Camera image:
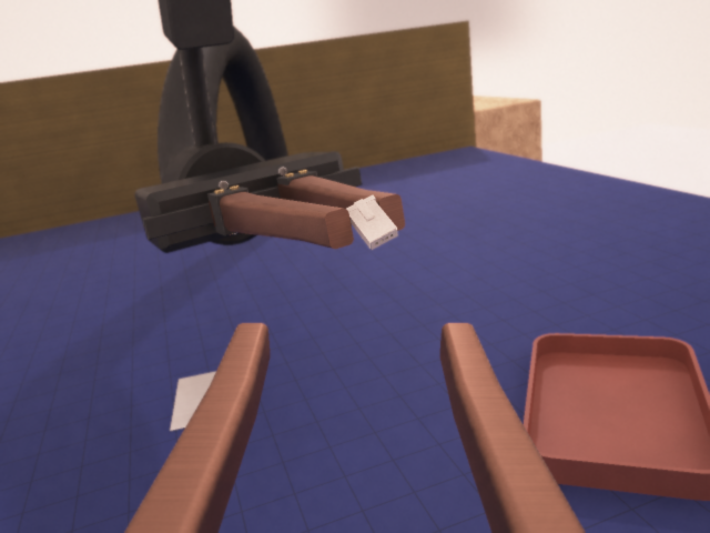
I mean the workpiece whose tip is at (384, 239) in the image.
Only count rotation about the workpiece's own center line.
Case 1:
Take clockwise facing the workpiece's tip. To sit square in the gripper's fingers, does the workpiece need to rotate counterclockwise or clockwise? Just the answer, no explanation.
clockwise
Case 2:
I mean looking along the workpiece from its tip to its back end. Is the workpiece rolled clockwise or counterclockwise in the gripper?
counterclockwise
